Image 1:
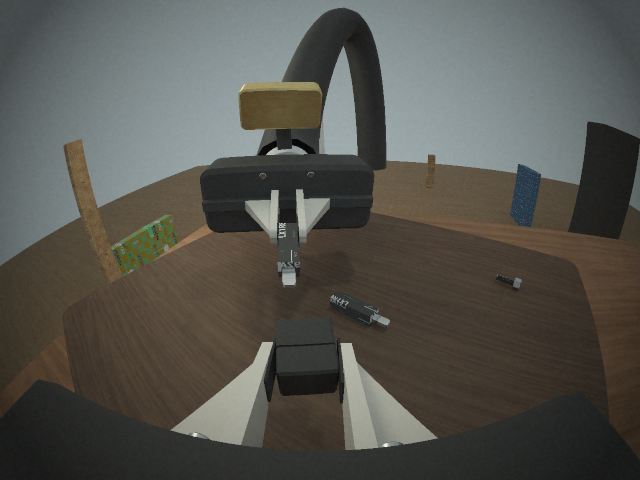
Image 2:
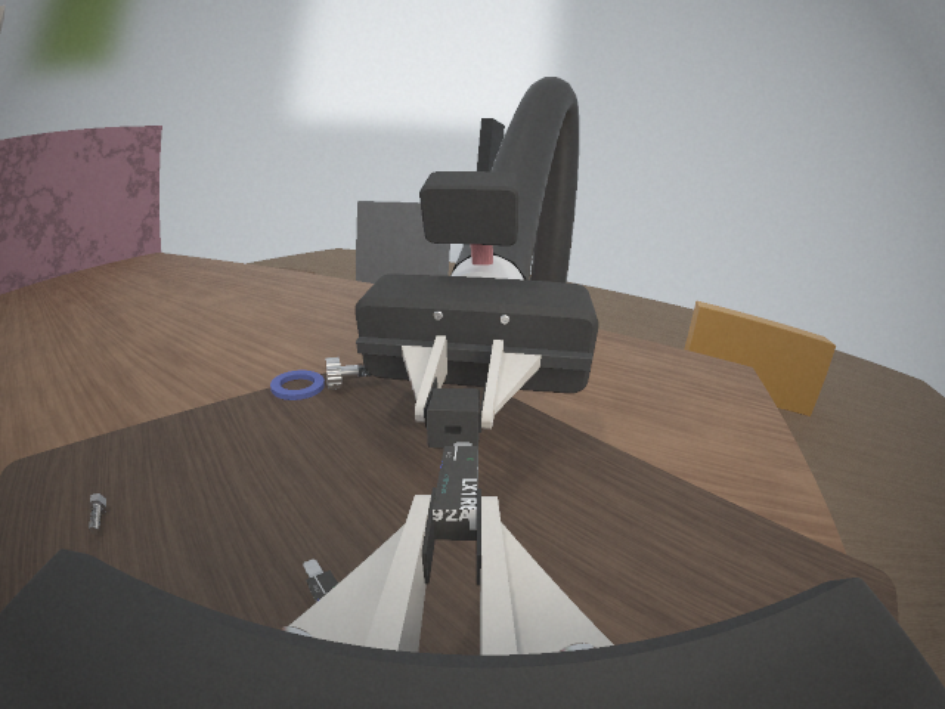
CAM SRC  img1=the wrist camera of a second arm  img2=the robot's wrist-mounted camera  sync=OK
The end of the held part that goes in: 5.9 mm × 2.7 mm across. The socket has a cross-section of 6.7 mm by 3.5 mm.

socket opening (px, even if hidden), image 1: (304, 332)
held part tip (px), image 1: (289, 286)
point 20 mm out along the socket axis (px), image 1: (301, 298)
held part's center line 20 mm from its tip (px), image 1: (288, 257)
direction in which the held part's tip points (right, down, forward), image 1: [0.11, 0.59, -0.80]
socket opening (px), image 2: (452, 430)
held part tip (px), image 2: (463, 445)
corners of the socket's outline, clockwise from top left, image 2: (444, 425), (461, 426), (461, 434), (444, 433)
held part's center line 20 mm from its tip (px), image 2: (460, 473)
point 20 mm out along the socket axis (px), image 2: (448, 456)
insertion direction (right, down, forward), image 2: [0.03, -0.28, 0.96]
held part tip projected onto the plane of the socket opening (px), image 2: (465, 417)
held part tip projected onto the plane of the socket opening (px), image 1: (290, 324)

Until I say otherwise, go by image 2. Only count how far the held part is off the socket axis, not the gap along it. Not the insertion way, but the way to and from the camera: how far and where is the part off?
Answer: 6.2 mm too close to the camera

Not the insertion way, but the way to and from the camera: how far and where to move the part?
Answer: 6.2 mm farther from the camera

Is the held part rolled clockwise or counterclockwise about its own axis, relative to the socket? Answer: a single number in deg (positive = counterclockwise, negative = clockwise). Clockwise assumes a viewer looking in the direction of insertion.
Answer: 1

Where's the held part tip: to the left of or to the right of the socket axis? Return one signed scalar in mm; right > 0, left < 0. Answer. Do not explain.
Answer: 4.4

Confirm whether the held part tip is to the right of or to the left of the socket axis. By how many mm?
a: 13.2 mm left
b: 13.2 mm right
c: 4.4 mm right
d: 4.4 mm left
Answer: c

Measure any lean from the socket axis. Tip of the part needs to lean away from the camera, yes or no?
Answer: No

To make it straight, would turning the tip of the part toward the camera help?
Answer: Yes

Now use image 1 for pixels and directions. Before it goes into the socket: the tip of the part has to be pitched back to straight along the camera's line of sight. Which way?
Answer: Toward the lens

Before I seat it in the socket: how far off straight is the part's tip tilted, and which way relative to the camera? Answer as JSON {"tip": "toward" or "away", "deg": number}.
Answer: {"tip": "away", "deg": 4}
